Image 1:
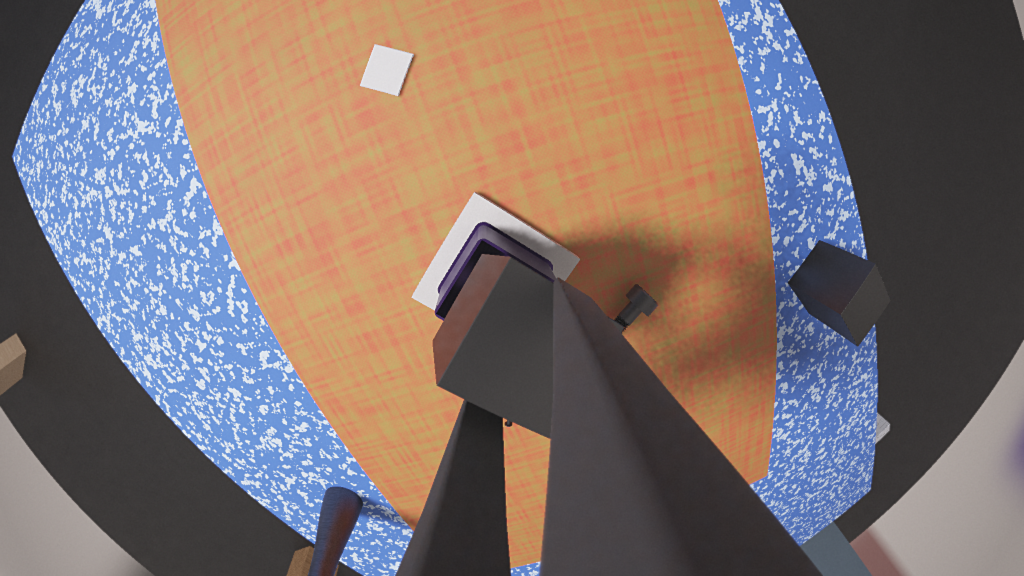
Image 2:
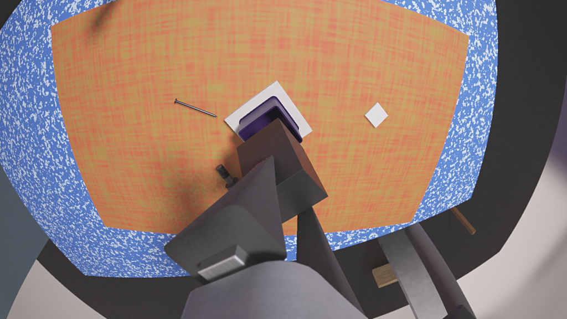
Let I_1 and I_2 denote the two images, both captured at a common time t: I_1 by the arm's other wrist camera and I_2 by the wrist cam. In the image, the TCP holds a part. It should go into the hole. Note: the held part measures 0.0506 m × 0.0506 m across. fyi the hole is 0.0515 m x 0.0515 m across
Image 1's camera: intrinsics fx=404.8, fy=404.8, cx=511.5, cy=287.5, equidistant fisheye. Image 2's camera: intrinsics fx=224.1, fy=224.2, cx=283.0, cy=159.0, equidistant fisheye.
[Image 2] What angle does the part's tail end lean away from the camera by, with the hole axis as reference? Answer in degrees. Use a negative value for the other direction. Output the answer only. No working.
15
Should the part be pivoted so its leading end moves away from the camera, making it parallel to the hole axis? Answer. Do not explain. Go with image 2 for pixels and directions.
yes
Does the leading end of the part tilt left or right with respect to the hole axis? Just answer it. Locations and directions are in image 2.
left
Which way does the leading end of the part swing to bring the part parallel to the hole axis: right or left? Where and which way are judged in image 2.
right
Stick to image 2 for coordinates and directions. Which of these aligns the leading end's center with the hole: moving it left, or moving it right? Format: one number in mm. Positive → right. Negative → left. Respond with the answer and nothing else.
1.4
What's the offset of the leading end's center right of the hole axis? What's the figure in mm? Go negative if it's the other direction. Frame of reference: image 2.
-1.4
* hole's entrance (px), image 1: (496, 300)
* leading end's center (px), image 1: (499, 321)
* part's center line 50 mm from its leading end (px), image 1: (522, 343)
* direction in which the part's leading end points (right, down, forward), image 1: [-0.21, -0.10, 0.97]
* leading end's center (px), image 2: (271, 147)
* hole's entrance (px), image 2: (271, 136)
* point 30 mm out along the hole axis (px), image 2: (272, 148)
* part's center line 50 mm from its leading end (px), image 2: (284, 183)
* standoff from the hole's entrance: 26.1 mm
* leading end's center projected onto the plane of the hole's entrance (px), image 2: (269, 137)
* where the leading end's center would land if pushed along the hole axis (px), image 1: (497, 302)
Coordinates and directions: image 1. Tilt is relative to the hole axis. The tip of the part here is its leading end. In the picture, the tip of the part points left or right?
left
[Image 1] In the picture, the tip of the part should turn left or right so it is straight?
right
